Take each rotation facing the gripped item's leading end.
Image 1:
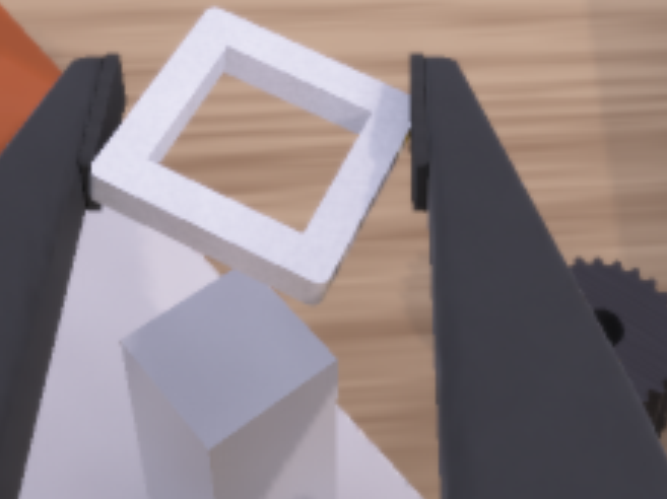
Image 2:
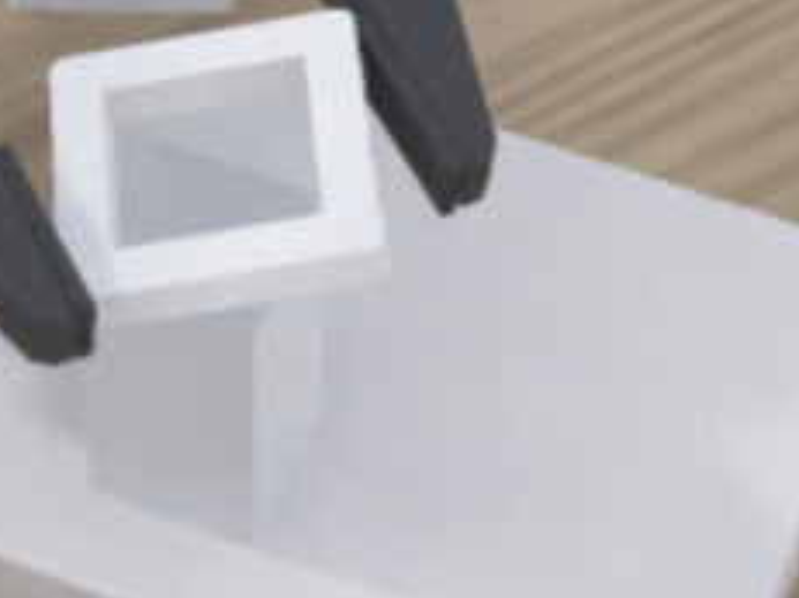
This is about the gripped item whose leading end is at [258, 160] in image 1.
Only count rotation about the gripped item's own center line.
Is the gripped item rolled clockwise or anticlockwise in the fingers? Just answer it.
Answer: Anticlockwise
